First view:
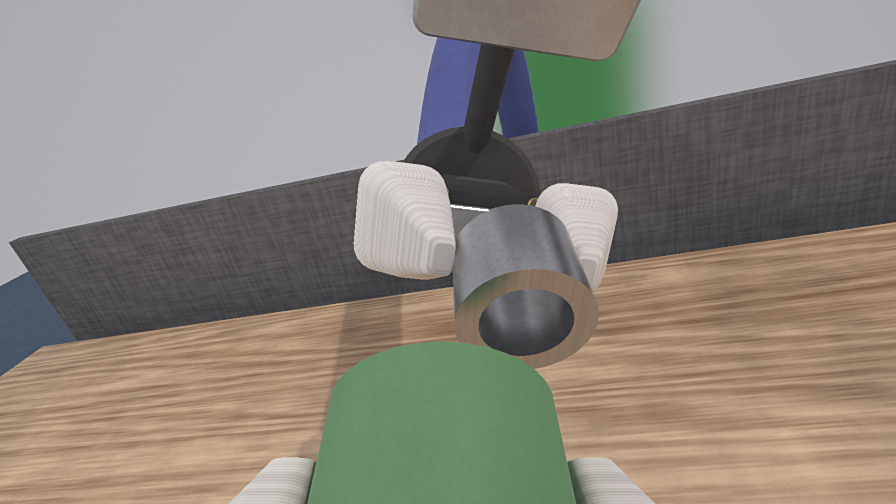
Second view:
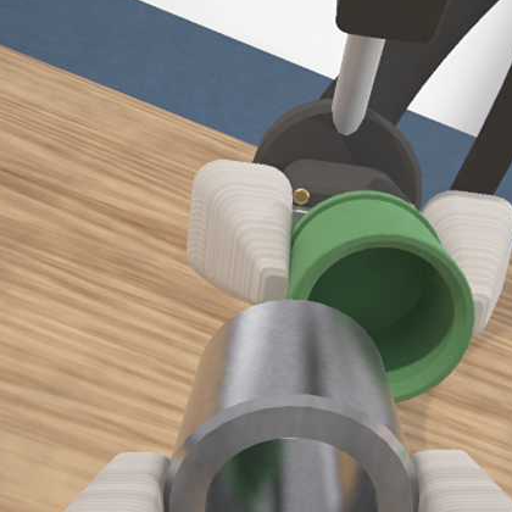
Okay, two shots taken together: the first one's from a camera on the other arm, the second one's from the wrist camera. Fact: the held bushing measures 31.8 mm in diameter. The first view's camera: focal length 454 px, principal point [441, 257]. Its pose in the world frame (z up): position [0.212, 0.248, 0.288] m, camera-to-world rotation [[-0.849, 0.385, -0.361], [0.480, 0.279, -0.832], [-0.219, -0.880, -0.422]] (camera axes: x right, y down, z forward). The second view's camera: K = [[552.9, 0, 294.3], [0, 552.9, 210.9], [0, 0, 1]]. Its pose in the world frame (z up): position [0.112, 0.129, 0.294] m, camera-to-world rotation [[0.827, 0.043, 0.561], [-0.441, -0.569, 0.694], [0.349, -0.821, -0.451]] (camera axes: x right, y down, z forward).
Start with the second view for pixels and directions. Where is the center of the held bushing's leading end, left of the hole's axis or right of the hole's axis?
left
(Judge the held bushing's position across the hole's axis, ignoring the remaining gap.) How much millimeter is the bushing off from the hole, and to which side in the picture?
19 mm to the left
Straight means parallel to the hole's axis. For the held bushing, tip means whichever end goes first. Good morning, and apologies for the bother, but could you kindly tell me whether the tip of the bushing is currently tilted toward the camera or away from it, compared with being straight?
Toward
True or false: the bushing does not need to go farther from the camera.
False
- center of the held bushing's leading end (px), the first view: [526, 324]
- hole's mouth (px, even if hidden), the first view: [441, 412]
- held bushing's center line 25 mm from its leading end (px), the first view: [511, 256]
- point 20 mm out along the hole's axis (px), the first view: [441, 328]
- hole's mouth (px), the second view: [381, 322]
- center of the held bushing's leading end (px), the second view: [291, 385]
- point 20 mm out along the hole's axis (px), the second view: [399, 374]
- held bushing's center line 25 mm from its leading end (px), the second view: [291, 503]
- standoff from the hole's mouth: 23 mm
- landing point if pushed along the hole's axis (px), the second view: [290, 323]
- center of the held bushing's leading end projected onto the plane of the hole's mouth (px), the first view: [544, 420]
